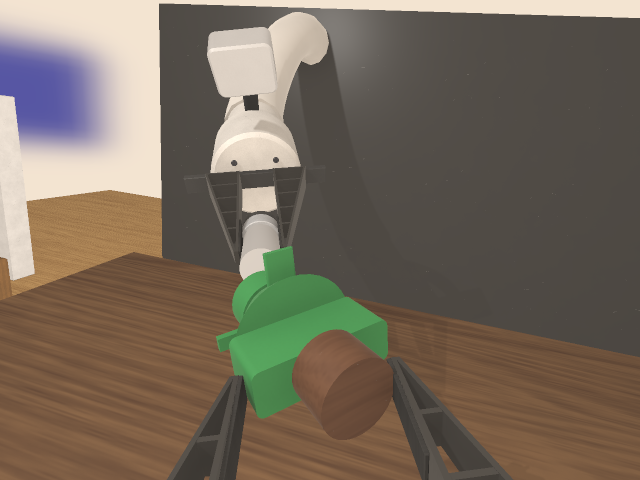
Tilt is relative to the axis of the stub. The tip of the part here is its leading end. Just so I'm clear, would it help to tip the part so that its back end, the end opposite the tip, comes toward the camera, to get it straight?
No

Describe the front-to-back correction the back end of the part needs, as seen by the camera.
Leaning away from the camera

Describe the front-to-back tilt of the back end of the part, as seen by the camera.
Leaning toward the camera

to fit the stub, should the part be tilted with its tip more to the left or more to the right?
right

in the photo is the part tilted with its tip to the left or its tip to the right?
left

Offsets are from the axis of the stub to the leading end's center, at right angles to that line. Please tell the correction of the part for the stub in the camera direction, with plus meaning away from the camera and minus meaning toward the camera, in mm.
-2.3 mm

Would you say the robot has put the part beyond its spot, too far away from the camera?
Yes

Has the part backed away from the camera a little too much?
Yes
